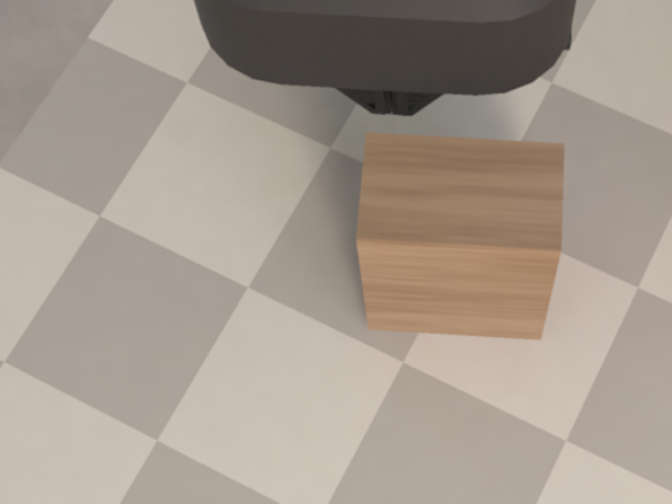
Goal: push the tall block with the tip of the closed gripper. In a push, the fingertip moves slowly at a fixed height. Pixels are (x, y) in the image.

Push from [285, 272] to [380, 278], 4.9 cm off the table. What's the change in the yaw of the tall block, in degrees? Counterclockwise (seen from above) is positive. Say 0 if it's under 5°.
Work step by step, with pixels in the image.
In the image, it goes mostly right.
The center of mass is at [459, 243]. Projected to the push's height, it's at [459, 232].
The push's line passes below the center of mass.
Pushing right, below the center of mass, turns it counterclockwise.
Answer: 21
